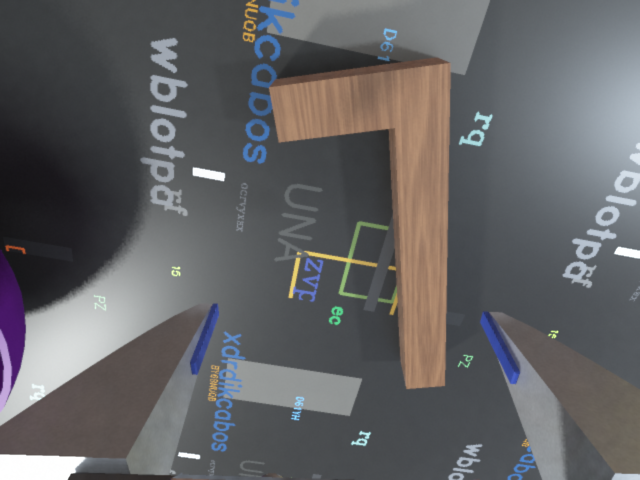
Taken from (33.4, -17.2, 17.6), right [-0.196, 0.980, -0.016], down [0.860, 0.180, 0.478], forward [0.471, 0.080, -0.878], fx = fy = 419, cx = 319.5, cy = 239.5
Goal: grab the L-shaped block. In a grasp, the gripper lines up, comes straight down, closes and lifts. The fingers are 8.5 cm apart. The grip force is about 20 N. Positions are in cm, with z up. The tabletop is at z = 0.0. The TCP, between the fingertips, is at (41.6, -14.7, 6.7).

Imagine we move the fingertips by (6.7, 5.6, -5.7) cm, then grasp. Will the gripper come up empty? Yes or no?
No

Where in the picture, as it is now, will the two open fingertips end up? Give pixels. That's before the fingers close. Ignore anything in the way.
(338, 358) and (499, 363)
